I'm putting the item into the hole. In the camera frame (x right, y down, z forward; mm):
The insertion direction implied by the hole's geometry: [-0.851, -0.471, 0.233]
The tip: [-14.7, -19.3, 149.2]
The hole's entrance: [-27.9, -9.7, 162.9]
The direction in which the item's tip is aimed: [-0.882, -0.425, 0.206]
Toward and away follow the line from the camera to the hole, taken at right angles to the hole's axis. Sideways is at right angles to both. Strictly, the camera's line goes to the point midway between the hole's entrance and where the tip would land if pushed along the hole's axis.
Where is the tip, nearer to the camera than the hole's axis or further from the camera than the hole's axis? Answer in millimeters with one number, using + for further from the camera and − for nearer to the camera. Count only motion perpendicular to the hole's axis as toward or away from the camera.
-11.5
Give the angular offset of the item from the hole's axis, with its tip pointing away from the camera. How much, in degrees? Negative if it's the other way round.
-1.6
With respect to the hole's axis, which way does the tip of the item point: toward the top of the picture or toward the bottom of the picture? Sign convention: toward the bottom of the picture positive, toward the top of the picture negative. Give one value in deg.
3.1
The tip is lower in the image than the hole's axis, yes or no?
No
